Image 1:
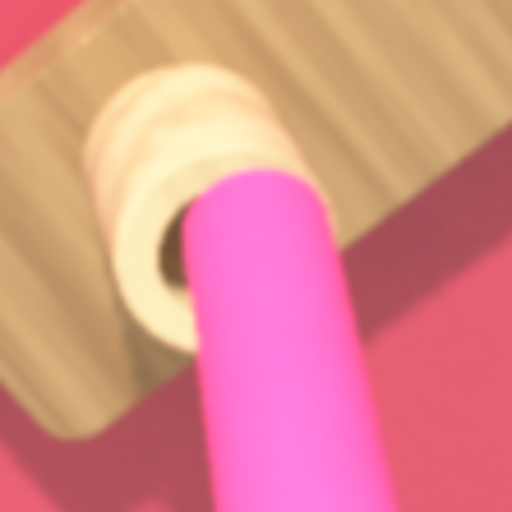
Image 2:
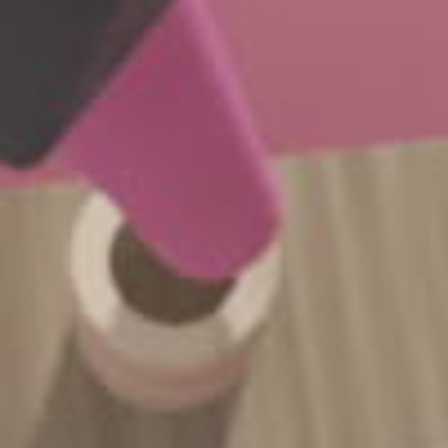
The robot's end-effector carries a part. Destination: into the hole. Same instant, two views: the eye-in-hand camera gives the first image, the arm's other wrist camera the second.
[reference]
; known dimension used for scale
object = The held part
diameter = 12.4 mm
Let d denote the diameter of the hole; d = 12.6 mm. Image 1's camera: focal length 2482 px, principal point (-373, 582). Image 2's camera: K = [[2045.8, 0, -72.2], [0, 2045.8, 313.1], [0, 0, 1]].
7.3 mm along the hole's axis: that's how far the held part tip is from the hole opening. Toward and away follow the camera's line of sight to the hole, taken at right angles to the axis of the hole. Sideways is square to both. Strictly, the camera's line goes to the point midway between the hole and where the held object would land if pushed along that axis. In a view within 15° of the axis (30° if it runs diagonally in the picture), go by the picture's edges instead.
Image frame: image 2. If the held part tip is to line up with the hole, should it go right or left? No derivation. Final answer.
left
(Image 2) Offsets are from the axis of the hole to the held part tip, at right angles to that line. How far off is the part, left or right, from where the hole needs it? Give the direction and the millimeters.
3.3 mm right
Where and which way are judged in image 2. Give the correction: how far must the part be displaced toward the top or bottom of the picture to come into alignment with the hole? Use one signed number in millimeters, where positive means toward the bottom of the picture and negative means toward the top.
+2.8 mm
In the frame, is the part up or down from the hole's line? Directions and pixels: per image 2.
It's up from the line in the frame.
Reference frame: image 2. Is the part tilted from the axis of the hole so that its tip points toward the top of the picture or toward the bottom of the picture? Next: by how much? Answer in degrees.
5 degrees up
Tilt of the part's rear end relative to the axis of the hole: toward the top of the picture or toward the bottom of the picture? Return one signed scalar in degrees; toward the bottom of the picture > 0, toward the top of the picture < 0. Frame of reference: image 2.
5
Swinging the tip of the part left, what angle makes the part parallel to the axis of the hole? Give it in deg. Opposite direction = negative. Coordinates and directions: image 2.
8
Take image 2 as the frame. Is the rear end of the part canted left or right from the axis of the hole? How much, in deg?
8 degrees left
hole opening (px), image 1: (227, 253)
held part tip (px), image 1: (256, 233)
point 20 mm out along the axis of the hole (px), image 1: (264, 330)
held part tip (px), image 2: (212, 212)
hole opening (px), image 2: (174, 260)
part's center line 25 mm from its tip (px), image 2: (181, 163)
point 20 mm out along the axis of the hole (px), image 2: (180, 209)
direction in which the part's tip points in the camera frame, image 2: [0.23, 0.10, 0.97]
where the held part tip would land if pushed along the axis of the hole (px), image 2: (208, 230)
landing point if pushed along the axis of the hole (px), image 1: (243, 208)
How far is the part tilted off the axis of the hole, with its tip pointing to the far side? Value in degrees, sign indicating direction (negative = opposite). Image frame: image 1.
-6
